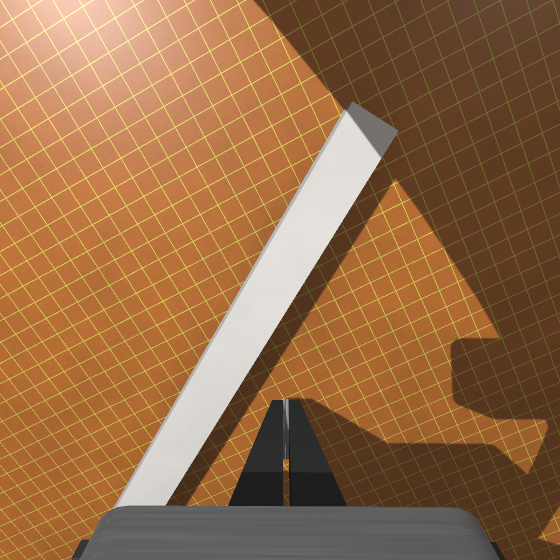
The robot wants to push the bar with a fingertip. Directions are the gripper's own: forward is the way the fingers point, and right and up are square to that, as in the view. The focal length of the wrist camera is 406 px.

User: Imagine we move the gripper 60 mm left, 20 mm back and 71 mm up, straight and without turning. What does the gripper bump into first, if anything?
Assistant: The bar

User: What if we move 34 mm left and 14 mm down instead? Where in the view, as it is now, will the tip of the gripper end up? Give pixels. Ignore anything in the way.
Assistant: (209, 439)
